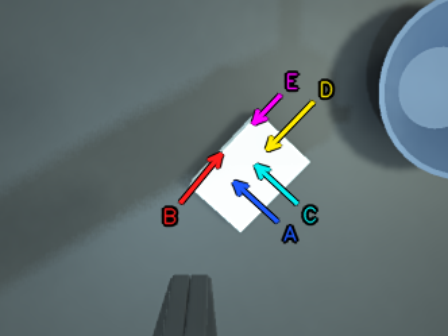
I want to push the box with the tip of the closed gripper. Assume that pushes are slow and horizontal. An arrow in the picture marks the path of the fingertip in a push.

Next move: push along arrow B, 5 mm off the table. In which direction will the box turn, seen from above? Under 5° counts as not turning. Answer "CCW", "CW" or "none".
CW
